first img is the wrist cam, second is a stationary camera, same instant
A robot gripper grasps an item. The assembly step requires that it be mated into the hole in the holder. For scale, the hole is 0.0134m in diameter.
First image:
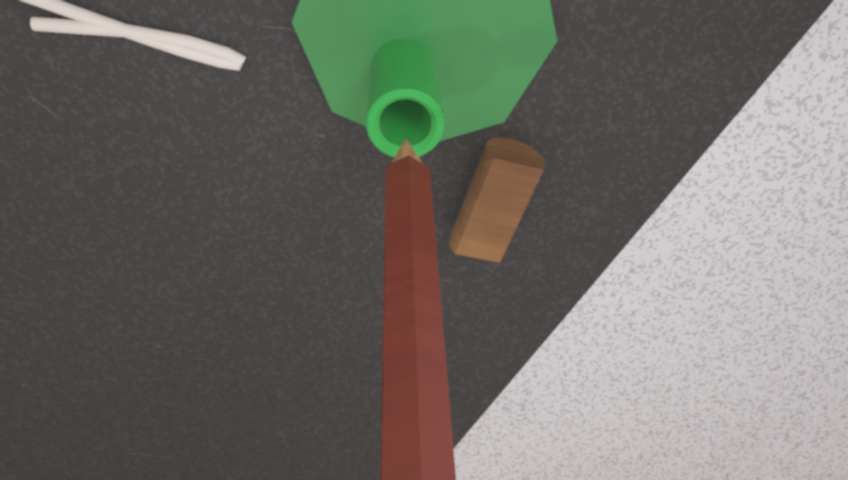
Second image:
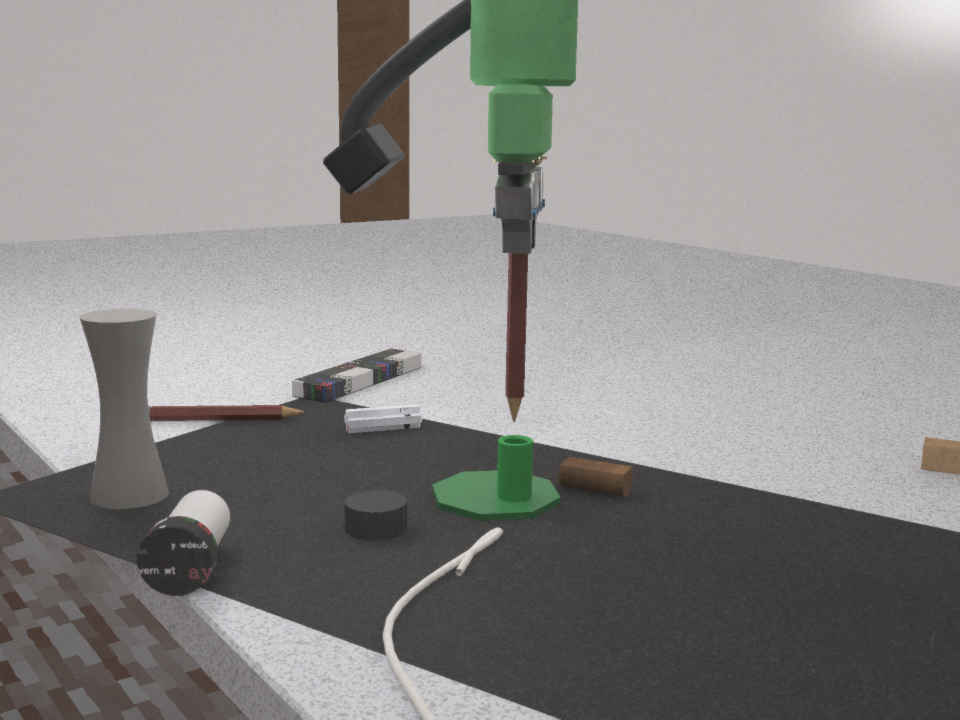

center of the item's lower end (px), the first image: (406, 142)
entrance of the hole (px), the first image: (405, 125)
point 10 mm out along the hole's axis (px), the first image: (406, 145)
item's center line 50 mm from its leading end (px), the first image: (410, 286)
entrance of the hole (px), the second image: (515, 439)
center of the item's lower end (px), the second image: (514, 422)
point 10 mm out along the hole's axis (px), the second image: (516, 422)
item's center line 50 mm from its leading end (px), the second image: (516, 333)
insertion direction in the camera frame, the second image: [-0.01, 0.97, 0.23]
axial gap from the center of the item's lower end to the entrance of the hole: 10.2 mm
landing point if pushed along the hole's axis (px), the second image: (513, 439)
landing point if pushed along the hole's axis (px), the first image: (405, 121)
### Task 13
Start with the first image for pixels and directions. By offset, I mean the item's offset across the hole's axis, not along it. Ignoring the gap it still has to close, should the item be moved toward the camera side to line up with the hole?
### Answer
No
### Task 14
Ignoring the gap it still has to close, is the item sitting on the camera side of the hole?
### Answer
Yes
